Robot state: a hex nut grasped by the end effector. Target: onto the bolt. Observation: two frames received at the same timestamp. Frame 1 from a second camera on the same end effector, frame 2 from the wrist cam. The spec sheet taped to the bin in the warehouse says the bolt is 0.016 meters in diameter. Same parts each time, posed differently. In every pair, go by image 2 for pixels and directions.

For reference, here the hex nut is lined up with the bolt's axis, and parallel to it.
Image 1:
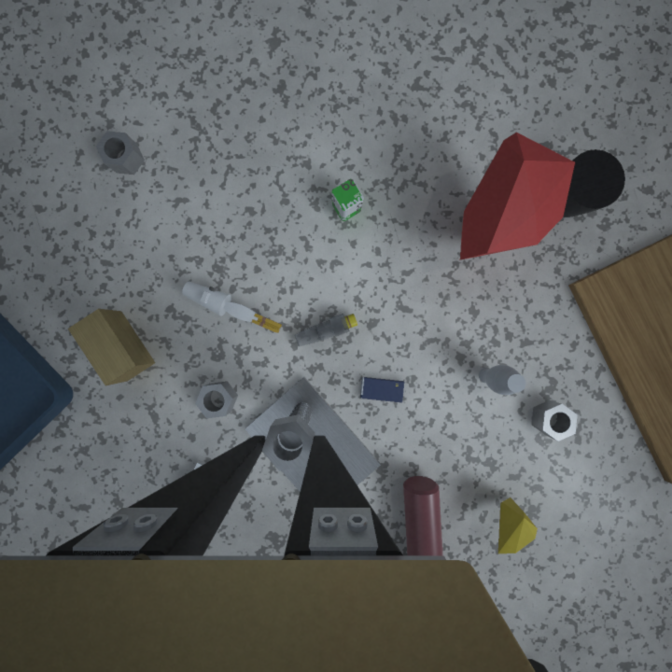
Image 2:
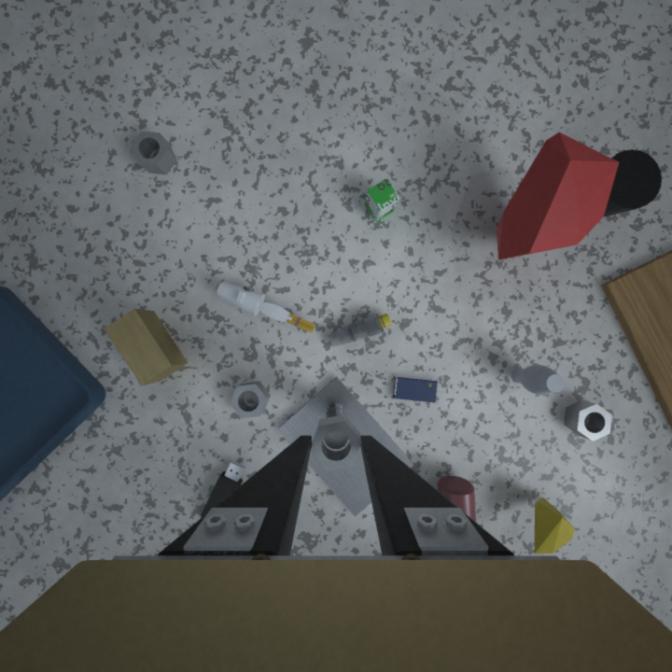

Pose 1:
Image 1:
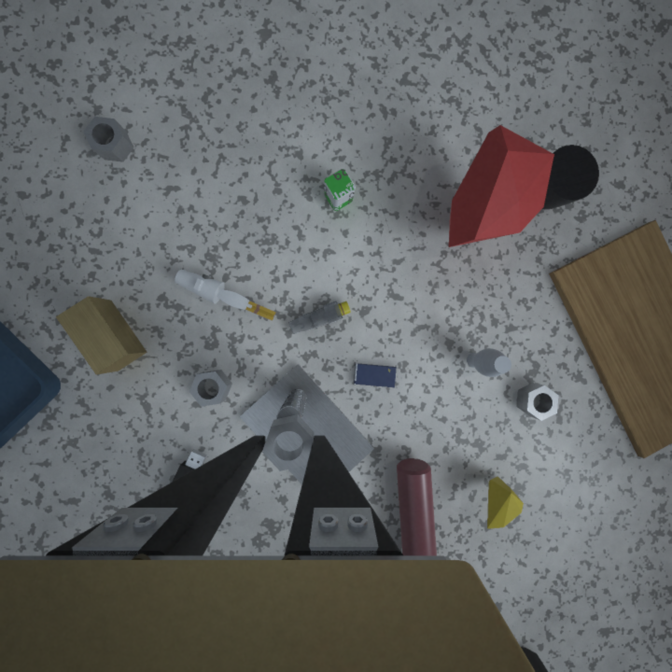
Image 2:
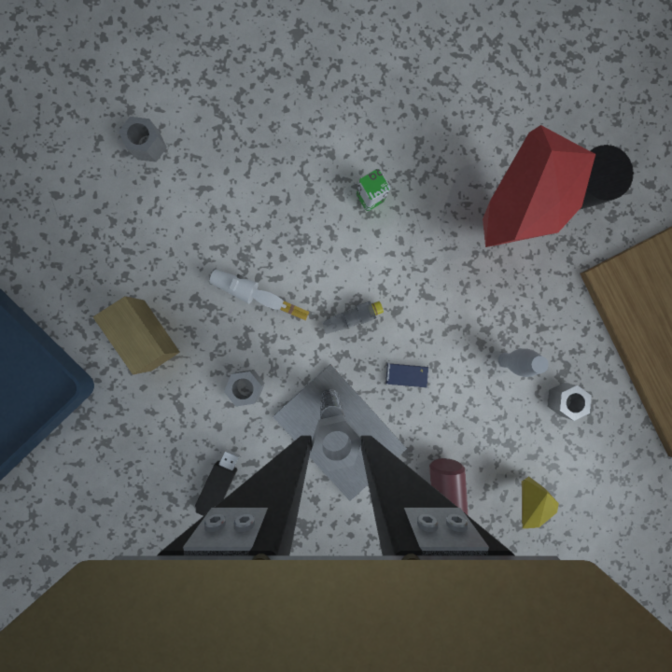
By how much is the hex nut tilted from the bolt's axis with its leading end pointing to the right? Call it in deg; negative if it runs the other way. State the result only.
-2.7

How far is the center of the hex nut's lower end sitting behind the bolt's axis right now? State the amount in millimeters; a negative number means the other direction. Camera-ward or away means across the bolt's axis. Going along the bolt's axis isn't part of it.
+10.5
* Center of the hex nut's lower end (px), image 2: (334, 437)

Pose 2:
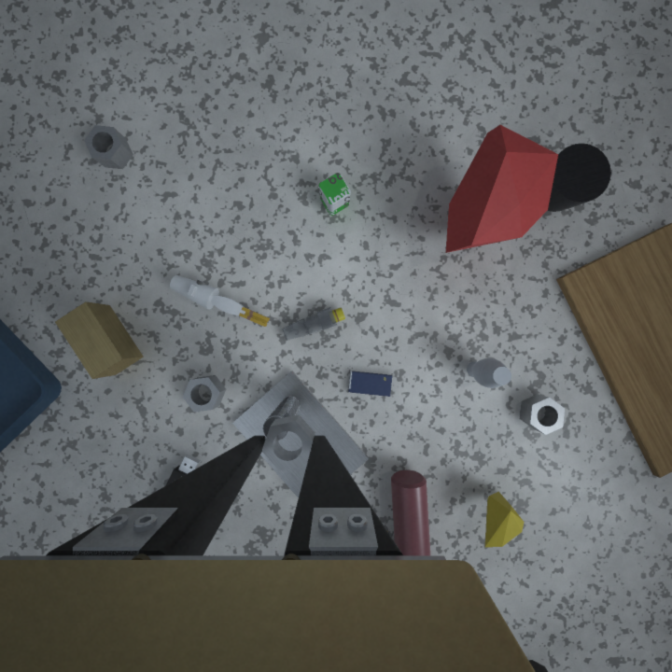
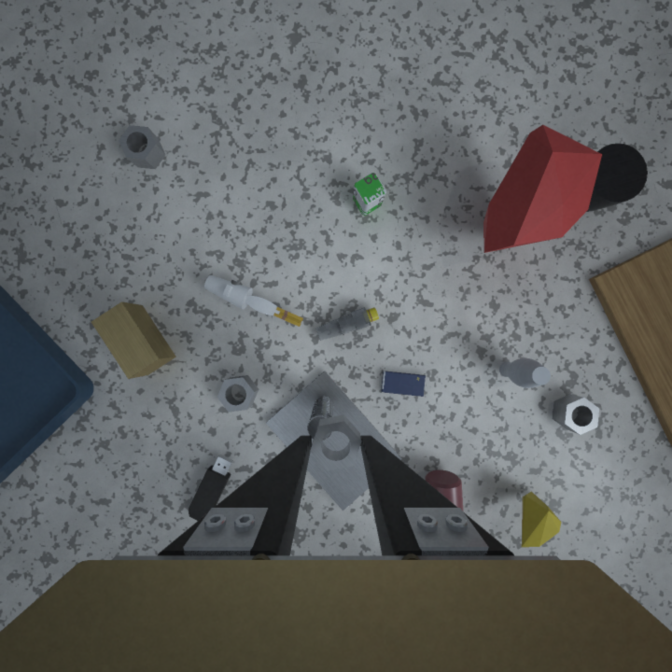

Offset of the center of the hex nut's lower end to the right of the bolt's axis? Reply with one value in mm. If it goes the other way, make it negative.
+10.4

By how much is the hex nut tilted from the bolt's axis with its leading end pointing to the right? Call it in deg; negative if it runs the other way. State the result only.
+0.5

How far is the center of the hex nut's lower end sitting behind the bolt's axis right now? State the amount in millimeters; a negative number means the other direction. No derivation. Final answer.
+4.4

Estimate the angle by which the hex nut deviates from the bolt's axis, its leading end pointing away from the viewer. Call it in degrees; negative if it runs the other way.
-0.4
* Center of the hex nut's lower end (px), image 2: (336, 437)

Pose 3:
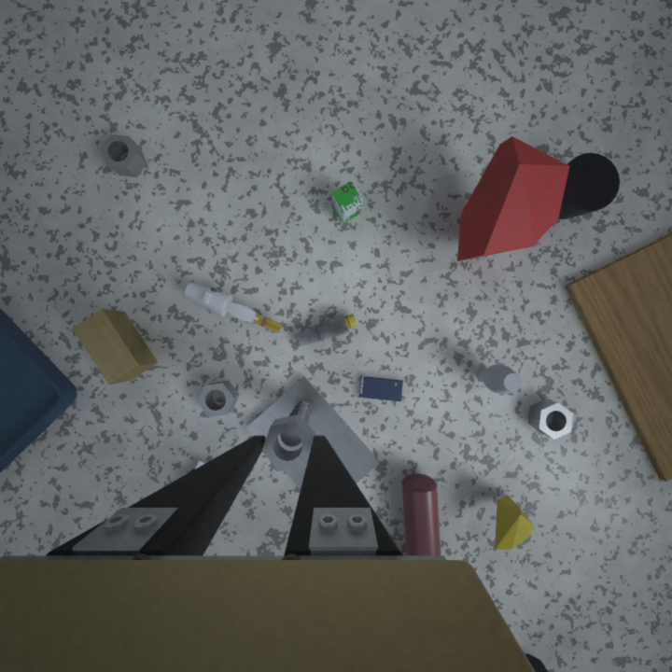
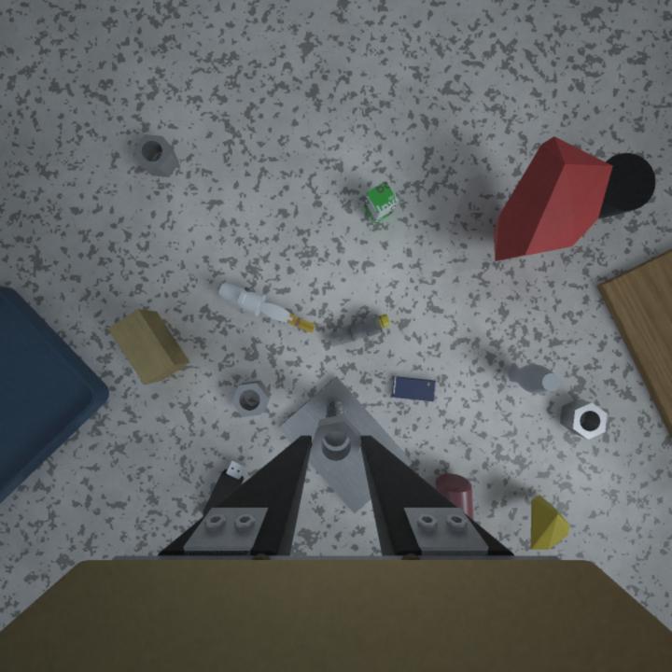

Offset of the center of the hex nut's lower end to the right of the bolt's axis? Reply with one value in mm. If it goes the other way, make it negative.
+0.2

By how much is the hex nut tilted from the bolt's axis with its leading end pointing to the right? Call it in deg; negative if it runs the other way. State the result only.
0.0

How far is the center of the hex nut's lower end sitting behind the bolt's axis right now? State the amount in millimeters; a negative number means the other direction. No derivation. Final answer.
0.0

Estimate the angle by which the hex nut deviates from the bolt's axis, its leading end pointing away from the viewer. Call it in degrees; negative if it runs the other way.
-0.2
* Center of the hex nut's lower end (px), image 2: (336, 437)

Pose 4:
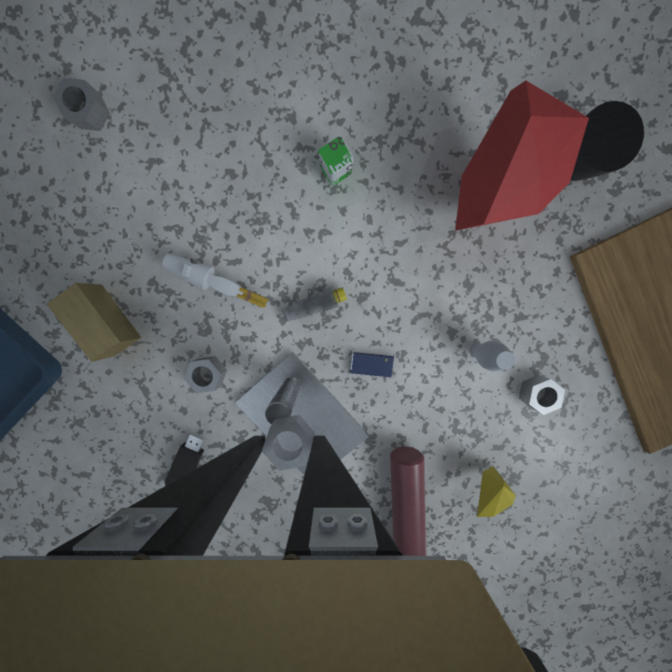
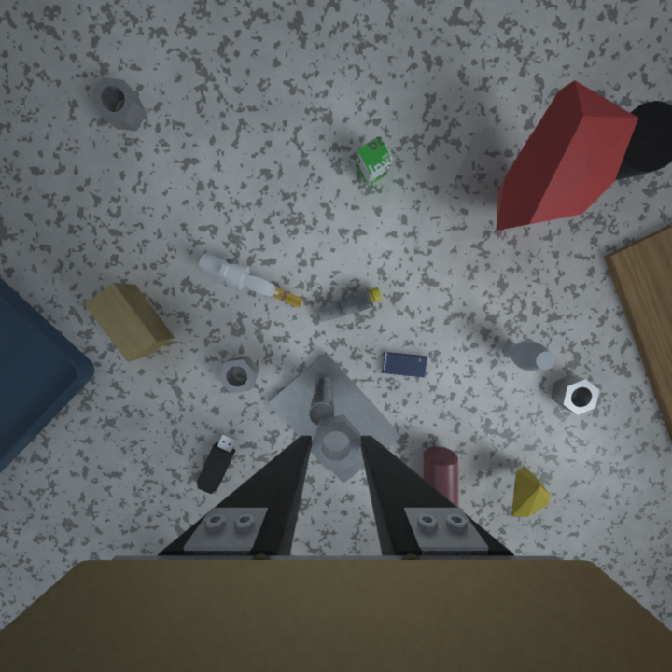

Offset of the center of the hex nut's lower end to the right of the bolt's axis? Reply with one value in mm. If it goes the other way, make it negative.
+9.7

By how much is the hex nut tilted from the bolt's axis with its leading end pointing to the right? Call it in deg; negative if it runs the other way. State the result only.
+0.4

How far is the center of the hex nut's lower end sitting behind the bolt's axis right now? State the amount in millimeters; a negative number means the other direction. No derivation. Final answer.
+12.4

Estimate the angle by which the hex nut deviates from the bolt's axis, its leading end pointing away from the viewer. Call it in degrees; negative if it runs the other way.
+7.1
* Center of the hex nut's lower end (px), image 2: (336, 437)

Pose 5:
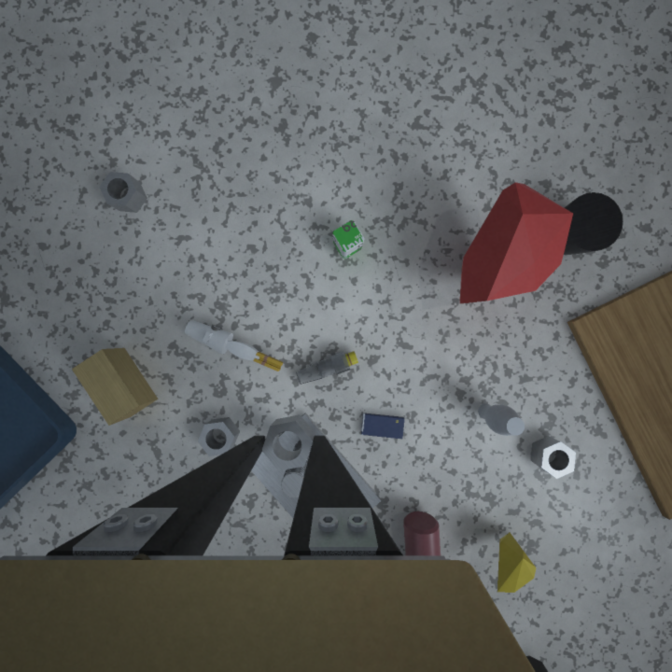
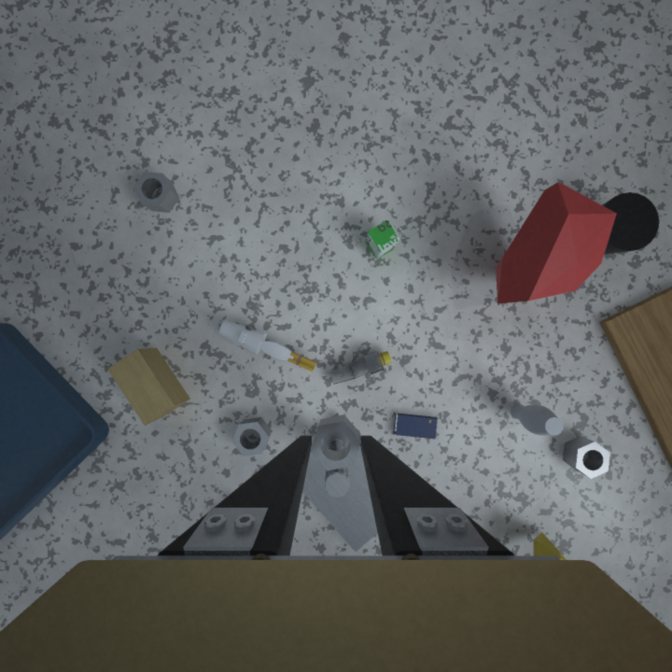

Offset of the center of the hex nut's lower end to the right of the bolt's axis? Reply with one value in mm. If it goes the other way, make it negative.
-0.1

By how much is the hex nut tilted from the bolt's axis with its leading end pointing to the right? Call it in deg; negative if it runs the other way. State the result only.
+2.8

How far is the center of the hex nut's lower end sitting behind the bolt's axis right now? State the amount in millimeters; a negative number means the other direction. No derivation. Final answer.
-30.6

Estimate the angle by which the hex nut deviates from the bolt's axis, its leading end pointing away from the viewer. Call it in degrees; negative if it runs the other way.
+0.4
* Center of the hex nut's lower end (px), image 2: (336, 437)
